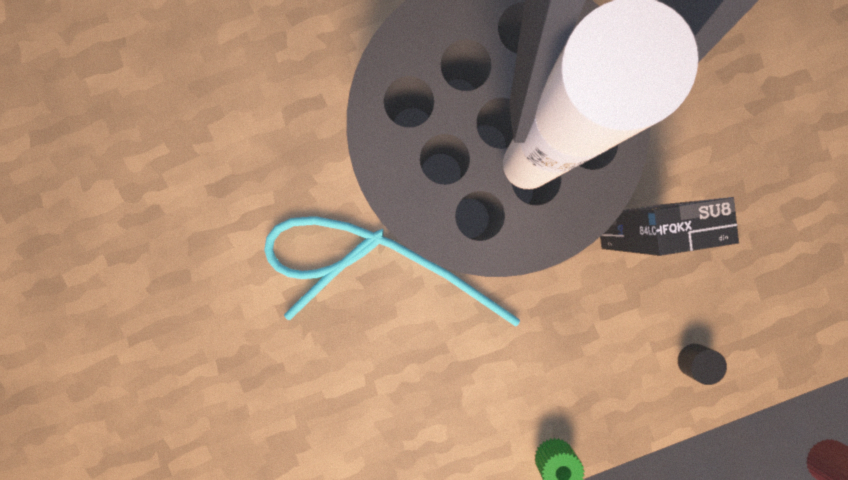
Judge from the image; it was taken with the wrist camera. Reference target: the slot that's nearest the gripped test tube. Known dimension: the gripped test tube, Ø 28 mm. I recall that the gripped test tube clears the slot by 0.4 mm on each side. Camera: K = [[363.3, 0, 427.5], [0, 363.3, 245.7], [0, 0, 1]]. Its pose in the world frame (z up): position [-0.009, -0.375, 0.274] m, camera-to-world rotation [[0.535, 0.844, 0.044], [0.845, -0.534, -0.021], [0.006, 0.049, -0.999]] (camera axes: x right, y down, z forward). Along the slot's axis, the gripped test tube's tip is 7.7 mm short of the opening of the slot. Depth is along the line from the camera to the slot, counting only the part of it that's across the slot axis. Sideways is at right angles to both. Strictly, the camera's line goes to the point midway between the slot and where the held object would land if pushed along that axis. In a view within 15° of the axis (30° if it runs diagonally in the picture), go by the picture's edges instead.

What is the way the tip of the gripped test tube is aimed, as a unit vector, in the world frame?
[0.05, 0.09, -0.99]
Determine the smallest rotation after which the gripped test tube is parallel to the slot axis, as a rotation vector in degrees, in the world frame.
[-5, 3, 0]
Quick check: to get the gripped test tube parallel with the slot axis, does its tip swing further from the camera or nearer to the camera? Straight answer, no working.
nearer
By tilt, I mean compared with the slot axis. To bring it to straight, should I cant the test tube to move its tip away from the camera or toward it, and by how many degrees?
Tip toward the camera, 5.4°
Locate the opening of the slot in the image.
(536,180)
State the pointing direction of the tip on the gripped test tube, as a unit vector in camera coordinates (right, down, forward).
[0.10, -0.05, 0.99]
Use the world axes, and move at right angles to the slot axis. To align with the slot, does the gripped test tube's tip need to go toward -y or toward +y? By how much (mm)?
1.4 mm +y
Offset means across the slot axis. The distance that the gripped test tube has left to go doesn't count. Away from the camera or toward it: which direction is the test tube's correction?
Away from the camera.
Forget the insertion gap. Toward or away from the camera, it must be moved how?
Away from the camera
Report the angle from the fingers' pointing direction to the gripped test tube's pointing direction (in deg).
27.5
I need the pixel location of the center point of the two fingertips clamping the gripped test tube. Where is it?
(561,125)
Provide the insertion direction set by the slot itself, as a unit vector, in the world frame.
[0.00, 0.00, -1.00]
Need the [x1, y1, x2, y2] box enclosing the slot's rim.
[511, 155, 561, 205]
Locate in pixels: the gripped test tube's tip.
(528,163)
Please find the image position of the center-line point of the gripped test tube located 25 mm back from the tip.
(537,154)
